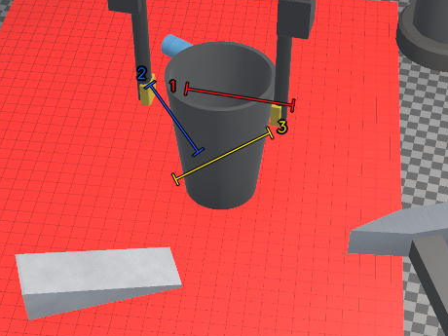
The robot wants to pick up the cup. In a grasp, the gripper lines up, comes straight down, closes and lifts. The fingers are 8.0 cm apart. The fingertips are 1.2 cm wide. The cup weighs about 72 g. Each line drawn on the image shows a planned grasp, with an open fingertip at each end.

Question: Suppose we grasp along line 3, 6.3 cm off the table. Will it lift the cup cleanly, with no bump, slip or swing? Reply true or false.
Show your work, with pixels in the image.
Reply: Open fingertips: (175, 179) and (269, 132)
Way in: a finger hits the cup at (272, 78).
Answer: false
